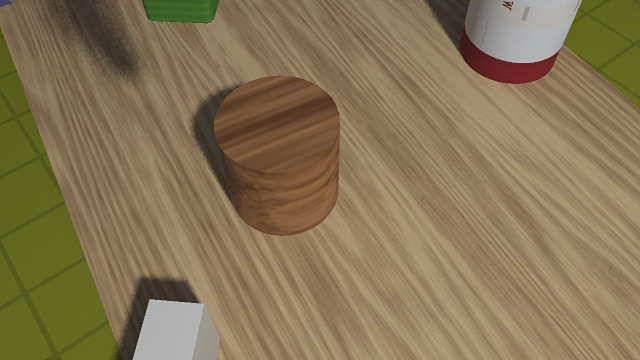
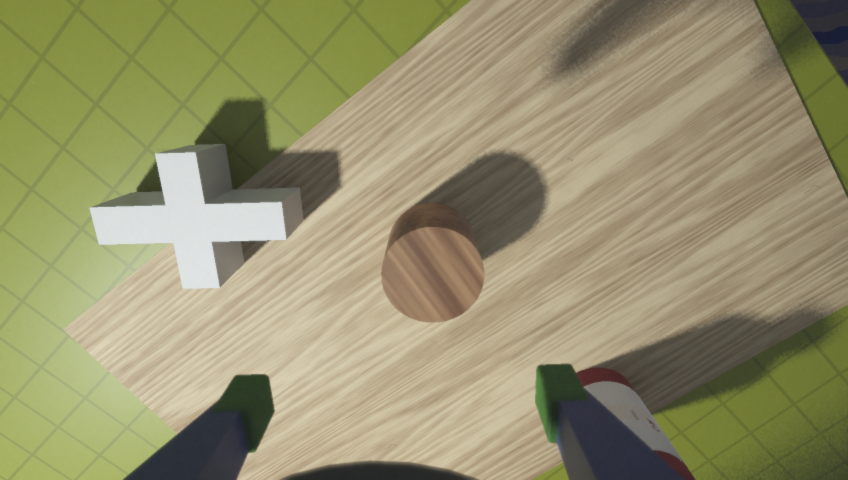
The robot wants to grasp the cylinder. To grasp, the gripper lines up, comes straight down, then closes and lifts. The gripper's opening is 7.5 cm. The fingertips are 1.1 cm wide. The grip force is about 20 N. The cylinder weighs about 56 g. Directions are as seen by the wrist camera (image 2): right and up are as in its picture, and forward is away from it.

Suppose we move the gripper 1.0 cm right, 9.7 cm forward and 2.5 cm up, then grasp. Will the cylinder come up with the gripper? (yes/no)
yes

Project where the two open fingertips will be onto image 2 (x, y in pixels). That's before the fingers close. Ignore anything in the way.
(356, 279) and (508, 273)

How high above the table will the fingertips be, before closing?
4.4 cm
